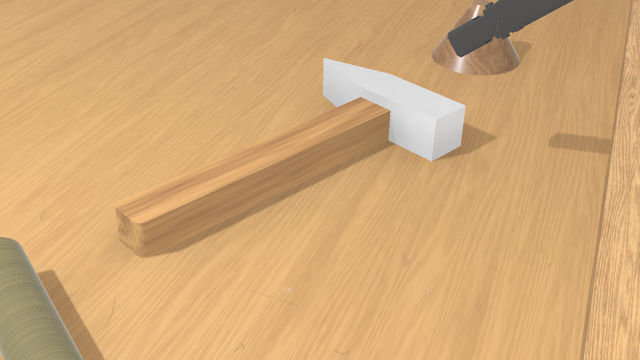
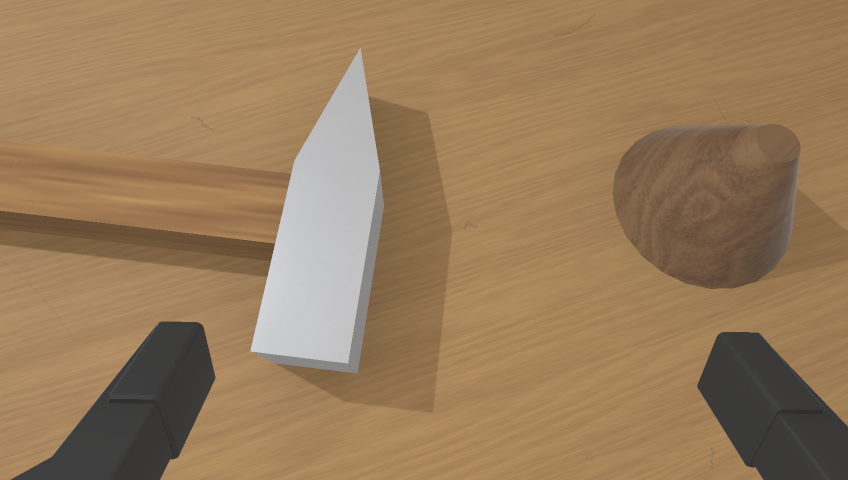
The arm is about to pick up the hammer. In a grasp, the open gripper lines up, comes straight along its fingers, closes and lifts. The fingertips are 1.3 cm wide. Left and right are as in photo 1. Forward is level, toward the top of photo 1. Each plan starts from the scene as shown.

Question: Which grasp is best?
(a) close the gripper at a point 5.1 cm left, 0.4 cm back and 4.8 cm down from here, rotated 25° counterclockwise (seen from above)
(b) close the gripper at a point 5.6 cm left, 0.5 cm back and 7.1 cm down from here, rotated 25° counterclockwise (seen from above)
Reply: (b)
